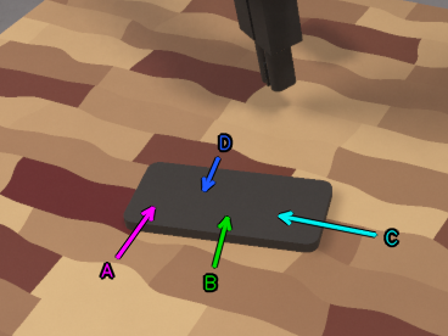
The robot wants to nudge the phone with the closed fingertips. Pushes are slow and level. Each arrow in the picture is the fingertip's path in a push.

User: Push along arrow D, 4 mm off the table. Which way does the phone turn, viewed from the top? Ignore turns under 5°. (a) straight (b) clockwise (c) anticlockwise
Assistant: c

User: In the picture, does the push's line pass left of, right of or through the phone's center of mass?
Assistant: Left of it

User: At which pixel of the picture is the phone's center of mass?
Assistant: (229, 205)

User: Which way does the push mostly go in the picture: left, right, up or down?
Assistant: down

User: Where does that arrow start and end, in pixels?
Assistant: From (218, 158) to (204, 189)
